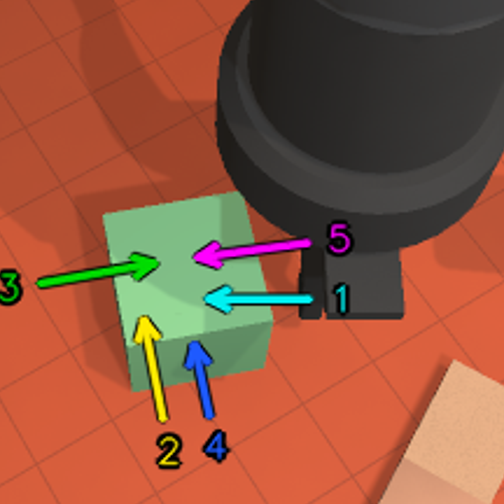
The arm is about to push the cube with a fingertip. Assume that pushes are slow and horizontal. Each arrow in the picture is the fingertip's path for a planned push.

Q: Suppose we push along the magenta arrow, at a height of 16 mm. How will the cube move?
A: It slides, and turns counterclockwise by about 15° (seen from above).
